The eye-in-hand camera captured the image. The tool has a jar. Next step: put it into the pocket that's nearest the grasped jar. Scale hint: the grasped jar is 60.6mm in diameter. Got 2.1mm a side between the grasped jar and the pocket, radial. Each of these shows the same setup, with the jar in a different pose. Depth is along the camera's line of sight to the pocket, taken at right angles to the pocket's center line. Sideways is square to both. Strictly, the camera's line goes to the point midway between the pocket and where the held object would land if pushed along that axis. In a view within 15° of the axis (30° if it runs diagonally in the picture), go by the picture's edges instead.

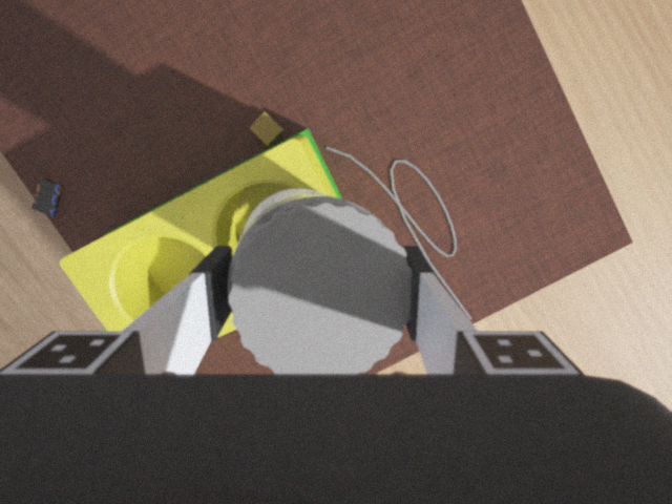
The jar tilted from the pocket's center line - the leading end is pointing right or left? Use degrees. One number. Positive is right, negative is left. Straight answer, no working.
-6
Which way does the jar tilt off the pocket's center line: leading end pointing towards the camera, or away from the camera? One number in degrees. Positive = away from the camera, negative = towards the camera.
+10
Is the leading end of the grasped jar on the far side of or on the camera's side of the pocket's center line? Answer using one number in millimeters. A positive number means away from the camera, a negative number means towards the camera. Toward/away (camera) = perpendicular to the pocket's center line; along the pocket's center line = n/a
-7.9
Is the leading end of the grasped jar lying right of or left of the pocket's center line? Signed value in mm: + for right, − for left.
+15.4
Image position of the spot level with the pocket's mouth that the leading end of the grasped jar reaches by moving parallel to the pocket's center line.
[299, 237]

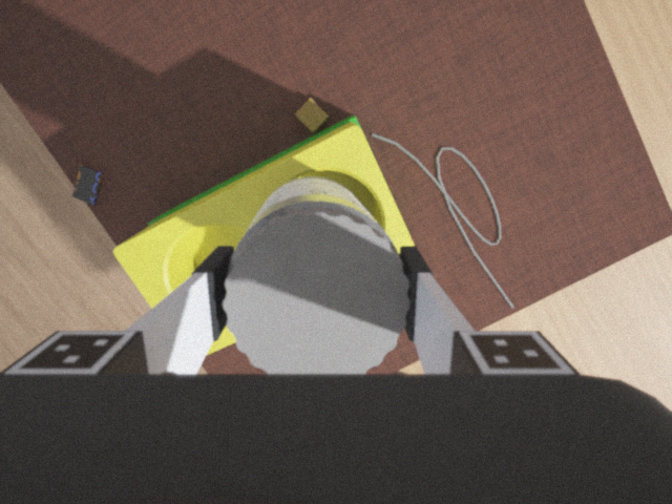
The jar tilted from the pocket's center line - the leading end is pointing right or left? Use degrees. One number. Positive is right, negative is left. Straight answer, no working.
-4
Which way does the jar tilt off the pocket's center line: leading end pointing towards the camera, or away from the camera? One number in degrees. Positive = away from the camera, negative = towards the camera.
+5
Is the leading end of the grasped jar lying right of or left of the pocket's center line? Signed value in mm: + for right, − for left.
-7.9
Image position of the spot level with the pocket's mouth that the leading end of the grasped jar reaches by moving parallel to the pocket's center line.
[313, 226]

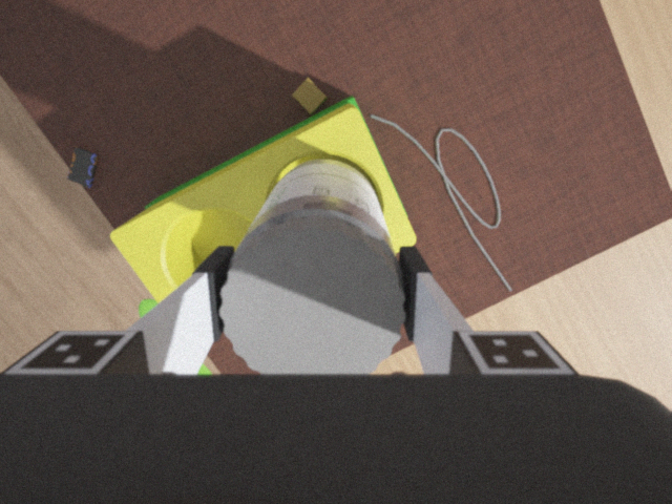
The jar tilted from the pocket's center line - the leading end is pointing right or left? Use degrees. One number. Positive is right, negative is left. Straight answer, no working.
0
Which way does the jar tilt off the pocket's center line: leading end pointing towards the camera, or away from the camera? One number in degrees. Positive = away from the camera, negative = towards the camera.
0
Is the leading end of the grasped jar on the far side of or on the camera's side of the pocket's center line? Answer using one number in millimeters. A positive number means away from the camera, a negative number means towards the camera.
-0.9
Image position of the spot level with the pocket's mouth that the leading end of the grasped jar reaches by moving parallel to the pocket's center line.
[324, 209]
